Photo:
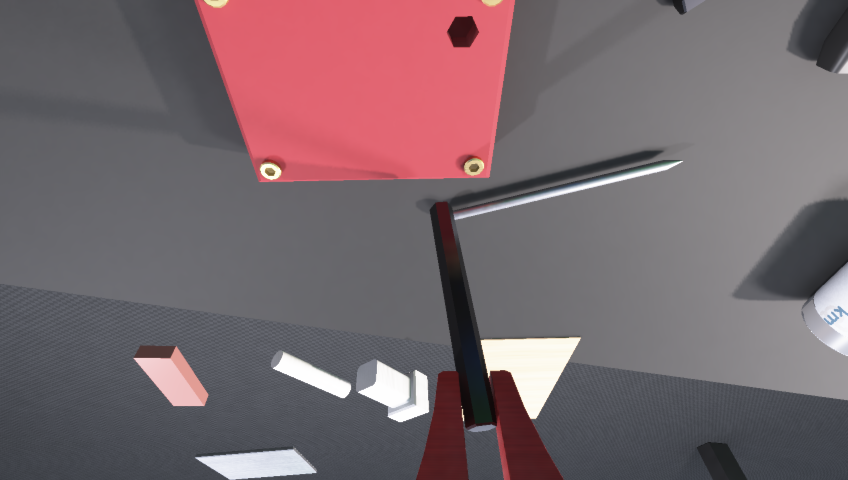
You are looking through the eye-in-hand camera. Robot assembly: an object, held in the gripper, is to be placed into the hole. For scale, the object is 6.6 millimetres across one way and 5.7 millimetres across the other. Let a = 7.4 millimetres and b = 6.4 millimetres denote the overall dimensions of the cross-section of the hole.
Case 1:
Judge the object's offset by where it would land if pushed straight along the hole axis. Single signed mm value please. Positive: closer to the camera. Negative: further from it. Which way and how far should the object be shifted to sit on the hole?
42
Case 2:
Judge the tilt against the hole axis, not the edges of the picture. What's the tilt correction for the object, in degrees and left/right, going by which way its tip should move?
2.4° right
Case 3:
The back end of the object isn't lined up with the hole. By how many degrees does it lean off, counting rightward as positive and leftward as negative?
+2.4°
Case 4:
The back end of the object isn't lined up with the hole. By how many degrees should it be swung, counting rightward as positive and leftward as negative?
-2.4°
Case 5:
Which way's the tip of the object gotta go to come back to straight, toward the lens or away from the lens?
Away
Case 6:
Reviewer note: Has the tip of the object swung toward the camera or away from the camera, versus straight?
The tip has swung 8.8° toward the camera.
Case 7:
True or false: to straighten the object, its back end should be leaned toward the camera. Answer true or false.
true
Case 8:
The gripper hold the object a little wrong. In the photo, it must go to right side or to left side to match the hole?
Right side
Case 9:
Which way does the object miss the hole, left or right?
left
